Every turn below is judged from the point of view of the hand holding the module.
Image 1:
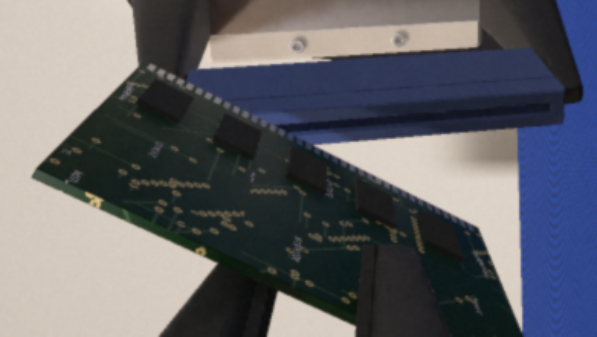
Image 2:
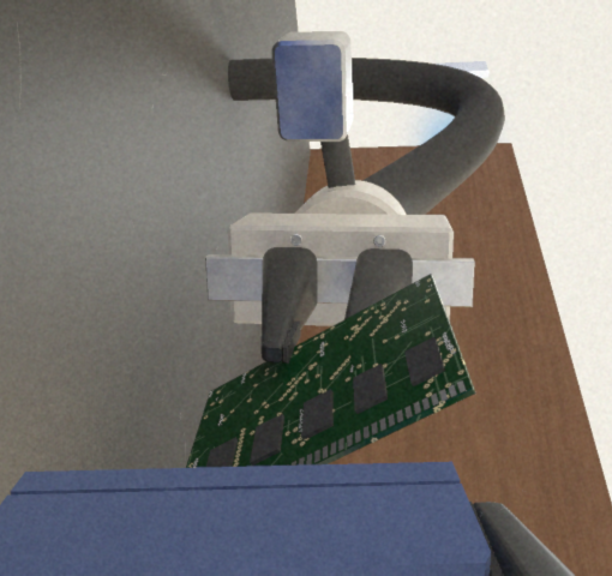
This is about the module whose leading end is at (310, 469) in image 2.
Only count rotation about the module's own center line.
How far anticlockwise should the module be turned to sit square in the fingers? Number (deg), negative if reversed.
+30.0
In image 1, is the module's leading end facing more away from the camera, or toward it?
Away
